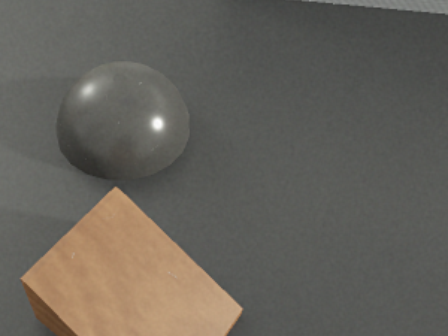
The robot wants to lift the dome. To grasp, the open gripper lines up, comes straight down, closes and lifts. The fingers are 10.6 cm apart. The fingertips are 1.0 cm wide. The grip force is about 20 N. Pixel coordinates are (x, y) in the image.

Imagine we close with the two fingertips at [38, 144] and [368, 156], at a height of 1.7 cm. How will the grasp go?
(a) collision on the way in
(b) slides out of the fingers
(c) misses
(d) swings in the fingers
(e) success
c
